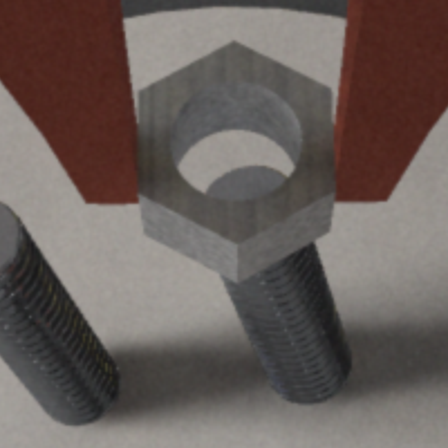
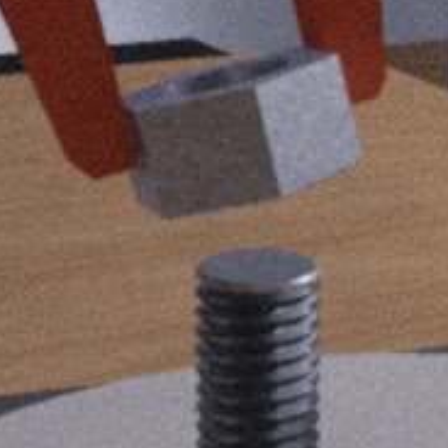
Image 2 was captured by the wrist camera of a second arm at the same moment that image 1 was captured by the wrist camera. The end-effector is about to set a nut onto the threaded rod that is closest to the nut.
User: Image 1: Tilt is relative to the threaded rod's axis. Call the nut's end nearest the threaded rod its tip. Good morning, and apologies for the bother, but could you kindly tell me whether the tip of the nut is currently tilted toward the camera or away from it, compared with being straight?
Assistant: Away
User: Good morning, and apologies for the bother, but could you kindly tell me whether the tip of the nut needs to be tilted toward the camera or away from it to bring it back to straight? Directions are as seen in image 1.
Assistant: Toward
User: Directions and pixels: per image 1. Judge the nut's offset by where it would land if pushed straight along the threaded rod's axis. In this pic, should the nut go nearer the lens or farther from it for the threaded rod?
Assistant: Farther
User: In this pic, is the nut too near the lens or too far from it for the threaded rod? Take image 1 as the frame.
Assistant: Too near
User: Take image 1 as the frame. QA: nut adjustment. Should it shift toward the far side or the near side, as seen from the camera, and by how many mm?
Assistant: Far side, 2 mm
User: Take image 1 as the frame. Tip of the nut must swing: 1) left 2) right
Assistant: 2
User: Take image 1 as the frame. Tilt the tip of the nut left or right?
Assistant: Right
